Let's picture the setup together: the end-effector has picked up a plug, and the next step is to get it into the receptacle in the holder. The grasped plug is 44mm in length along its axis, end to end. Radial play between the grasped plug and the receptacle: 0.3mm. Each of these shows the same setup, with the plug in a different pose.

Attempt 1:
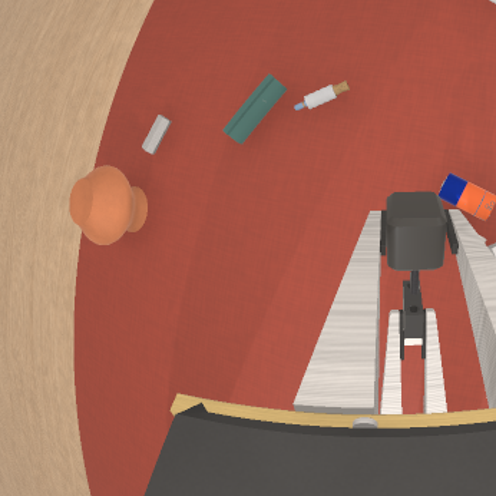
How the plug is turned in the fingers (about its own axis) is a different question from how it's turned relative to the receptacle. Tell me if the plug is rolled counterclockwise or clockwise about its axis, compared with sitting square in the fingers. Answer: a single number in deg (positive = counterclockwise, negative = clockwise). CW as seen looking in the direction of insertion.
0

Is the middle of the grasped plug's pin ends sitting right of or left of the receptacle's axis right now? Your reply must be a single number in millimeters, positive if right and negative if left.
0.0

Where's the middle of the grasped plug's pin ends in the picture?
[413, 280]

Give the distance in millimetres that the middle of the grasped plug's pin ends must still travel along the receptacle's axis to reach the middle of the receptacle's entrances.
11.0 mm

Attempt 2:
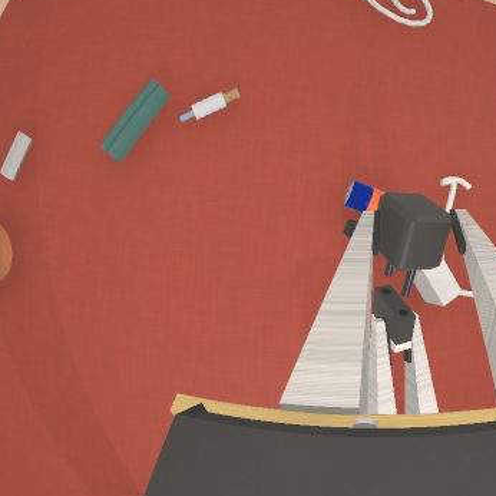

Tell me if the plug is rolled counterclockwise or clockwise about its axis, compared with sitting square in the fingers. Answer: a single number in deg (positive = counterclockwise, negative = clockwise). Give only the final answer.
26

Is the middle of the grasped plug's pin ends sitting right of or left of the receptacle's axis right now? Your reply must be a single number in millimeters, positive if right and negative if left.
-0.1

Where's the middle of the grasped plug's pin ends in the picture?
[396, 285]

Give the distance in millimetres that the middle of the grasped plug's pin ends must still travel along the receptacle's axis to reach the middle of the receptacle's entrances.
10.2 mm

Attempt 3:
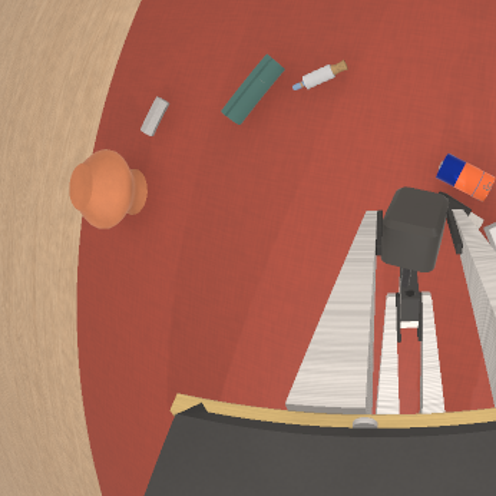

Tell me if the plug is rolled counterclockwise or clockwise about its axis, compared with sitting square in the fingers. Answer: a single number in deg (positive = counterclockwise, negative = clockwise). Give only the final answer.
-16

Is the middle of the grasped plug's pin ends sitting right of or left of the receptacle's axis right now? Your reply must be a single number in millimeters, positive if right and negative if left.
-0.1

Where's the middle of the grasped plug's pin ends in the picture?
[409, 271]

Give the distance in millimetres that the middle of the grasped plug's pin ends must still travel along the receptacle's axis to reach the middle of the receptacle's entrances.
6.3 mm

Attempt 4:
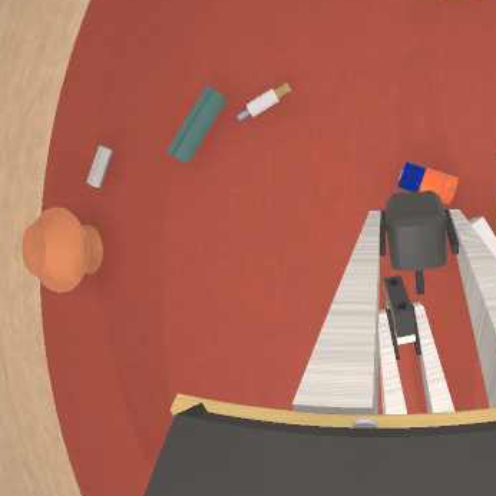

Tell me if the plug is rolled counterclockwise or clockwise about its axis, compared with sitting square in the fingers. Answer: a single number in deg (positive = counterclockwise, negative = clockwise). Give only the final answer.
0

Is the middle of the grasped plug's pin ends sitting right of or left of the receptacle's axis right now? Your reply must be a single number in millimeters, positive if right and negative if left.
11.4

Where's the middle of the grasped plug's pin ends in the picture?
[419, 281]

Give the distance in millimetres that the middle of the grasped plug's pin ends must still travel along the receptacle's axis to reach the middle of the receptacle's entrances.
3.4 mm

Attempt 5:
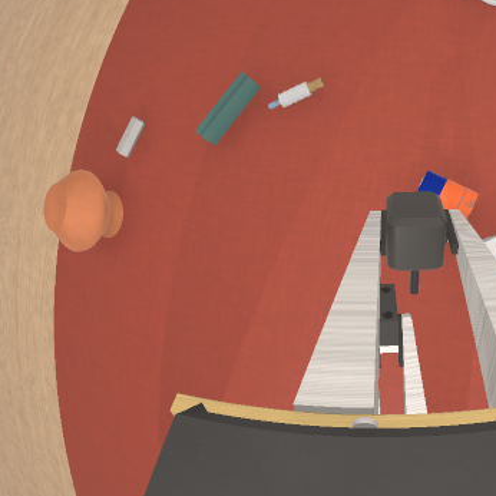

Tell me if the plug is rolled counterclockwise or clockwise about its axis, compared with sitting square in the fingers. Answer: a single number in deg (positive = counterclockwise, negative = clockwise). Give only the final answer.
0

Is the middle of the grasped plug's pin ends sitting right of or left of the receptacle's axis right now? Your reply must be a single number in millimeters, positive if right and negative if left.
13.1

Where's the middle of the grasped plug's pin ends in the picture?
[413, 280]

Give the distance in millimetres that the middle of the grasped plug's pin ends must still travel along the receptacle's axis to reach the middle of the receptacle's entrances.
5.0 mm

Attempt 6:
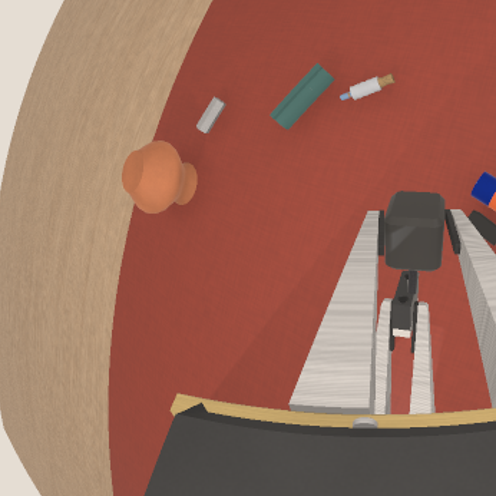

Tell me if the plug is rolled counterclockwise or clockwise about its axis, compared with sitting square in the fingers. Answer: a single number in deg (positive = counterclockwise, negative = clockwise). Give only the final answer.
-9

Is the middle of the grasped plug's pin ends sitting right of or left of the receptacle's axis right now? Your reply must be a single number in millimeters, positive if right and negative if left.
3.9

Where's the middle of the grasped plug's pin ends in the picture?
[414, 280]

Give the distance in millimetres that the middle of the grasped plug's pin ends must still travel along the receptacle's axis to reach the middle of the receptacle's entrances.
5.0 mm

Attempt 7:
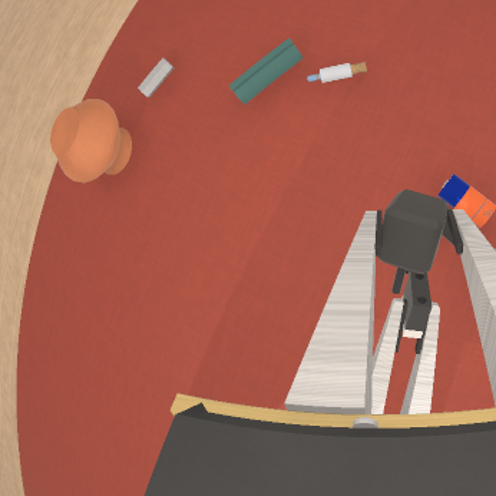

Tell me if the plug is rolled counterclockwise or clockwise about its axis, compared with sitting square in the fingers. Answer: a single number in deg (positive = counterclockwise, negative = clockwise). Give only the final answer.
-16

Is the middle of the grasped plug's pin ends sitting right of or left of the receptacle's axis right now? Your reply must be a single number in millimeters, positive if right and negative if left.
-10.6

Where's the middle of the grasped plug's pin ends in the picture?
[400, 281]

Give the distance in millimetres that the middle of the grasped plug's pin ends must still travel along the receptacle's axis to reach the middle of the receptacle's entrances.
0.7 mm
